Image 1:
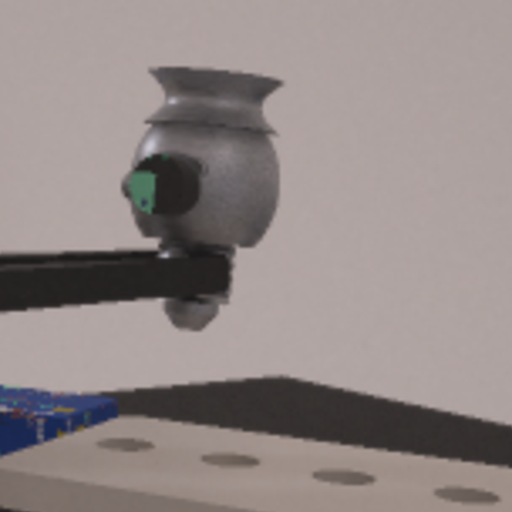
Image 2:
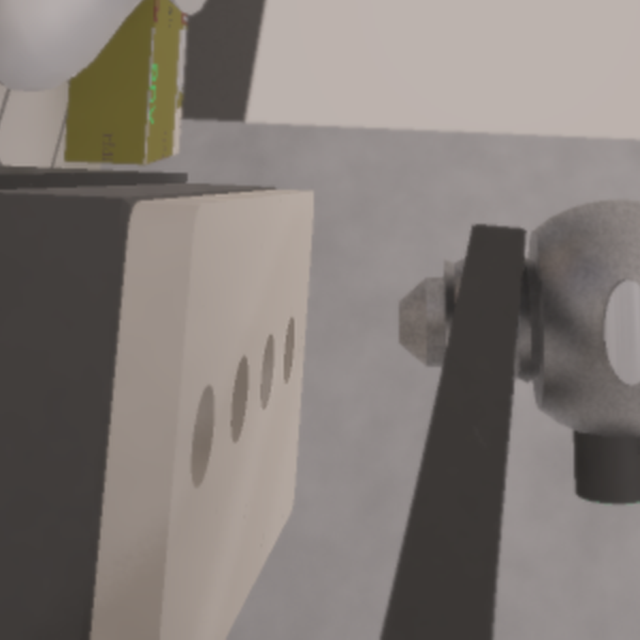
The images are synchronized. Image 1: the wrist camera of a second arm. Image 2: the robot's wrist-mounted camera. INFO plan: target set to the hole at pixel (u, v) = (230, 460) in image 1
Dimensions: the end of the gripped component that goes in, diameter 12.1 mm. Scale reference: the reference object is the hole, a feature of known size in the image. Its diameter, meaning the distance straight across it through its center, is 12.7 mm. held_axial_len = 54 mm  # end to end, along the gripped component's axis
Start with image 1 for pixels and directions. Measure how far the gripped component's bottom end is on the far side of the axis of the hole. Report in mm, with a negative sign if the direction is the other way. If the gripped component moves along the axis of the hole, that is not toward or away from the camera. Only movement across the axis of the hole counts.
20.0
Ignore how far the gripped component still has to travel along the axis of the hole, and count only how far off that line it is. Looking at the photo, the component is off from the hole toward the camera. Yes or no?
No
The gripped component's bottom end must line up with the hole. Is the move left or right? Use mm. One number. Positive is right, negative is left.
10.5
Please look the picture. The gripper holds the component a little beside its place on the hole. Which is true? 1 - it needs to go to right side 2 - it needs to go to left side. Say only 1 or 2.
1
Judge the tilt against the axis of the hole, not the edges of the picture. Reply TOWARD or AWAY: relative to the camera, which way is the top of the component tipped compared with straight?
AWAY
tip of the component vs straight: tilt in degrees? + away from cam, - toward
-3°
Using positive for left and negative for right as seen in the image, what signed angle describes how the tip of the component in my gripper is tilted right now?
3°
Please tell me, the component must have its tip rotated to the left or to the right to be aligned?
To the right.
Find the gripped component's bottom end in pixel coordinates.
(188, 329)
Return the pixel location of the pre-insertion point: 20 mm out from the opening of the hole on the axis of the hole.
(236, 365)
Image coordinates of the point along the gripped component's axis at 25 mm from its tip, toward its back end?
(201, 214)
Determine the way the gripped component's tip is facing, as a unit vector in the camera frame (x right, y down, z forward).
[-0.10, 0.98, 0.17]
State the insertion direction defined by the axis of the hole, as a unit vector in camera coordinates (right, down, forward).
[-0.04, 0.98, 0.22]
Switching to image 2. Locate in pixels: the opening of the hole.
(240, 399)
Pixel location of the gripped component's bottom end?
(399, 322)
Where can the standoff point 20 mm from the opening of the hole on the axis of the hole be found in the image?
(371, 403)
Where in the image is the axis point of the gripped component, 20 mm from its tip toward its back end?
(542, 318)
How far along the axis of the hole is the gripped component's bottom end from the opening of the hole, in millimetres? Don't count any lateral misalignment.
24.4 mm
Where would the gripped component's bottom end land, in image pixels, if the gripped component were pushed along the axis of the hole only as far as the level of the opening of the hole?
(223, 315)
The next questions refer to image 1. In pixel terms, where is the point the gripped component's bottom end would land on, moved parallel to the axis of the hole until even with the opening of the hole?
(182, 437)
